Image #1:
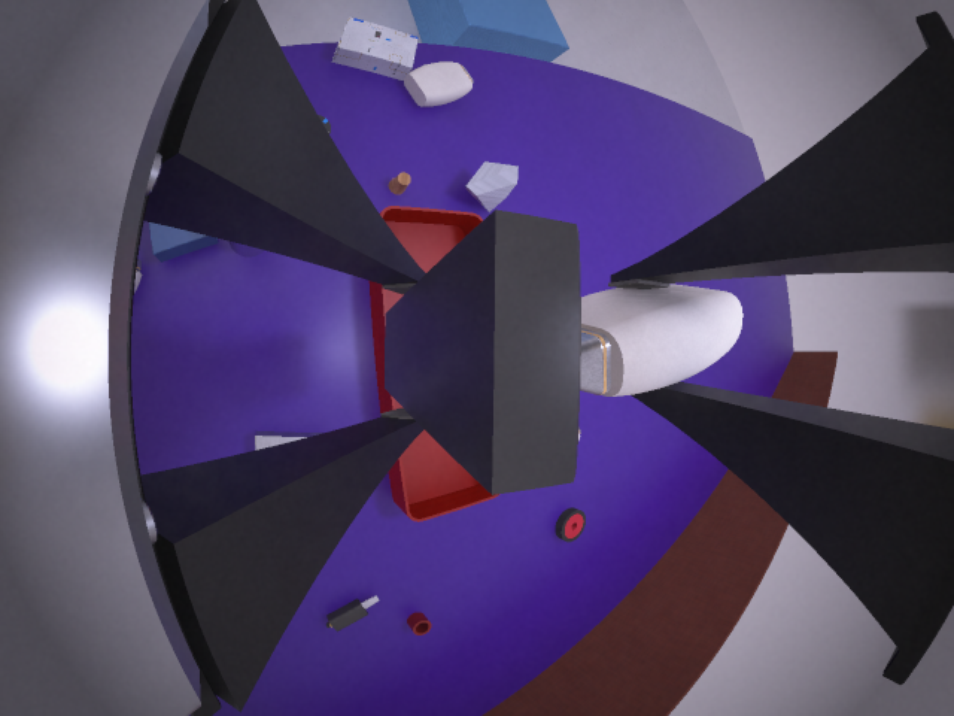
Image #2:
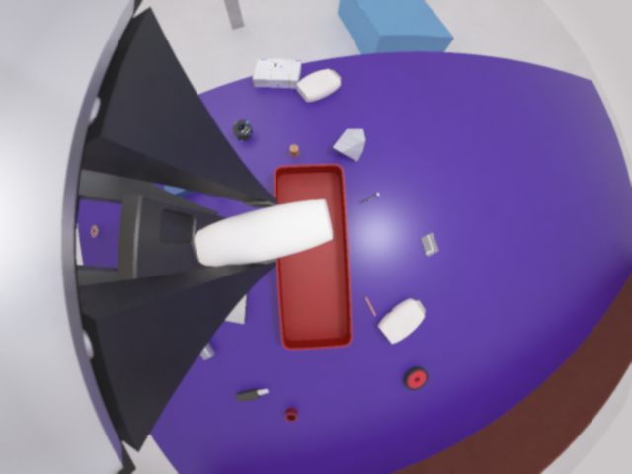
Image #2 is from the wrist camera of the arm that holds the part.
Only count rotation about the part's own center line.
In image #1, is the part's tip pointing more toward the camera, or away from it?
Toward
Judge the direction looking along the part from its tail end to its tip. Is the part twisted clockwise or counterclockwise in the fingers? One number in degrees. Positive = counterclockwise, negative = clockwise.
+9
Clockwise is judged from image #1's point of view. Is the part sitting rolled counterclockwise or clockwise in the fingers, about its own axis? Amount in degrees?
9 deg clockwise
